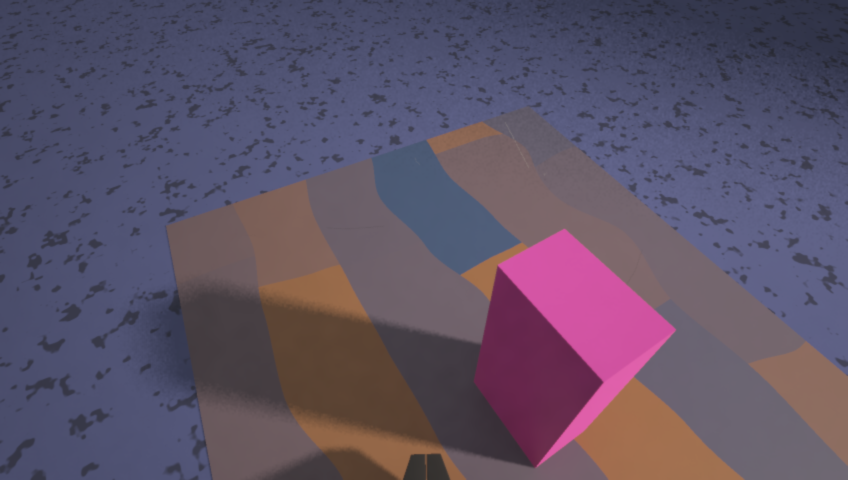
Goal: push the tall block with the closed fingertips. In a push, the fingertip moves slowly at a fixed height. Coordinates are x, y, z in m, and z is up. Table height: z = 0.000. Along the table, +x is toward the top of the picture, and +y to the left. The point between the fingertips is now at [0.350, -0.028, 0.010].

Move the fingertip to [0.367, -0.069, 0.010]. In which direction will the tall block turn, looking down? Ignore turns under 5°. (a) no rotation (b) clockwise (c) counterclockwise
c
